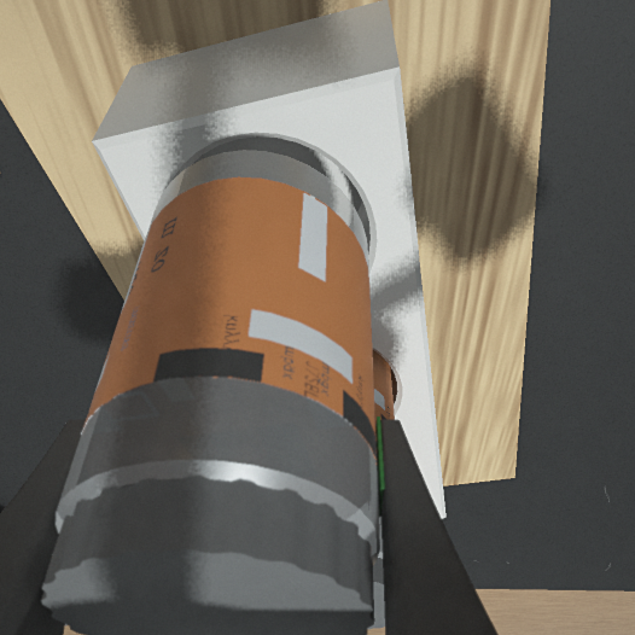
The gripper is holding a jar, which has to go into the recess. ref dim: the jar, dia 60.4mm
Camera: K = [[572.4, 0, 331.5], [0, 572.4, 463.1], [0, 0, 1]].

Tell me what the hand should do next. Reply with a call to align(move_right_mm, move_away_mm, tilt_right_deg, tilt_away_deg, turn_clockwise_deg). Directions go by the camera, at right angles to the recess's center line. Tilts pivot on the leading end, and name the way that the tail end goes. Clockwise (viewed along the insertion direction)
align(2.2, 11.4, 0, -2, 0)
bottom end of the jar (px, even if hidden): x=261, y=254
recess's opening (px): x=270, y=245
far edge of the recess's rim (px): x=260, y=322
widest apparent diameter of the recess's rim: 206 px
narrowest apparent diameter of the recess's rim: 180 px
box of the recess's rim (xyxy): [167, 140, 370, 323]
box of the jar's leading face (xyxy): [160, 154, 360, 329]
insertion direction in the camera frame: [0.00, -0.80, 0.59]
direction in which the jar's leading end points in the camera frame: [0.01, -0.82, 0.57]
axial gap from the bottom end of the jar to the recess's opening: 23 mm
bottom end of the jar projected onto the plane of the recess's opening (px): x=267, y=211
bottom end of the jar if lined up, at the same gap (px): x=265, y=288
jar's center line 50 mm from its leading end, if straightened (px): x=246, y=380
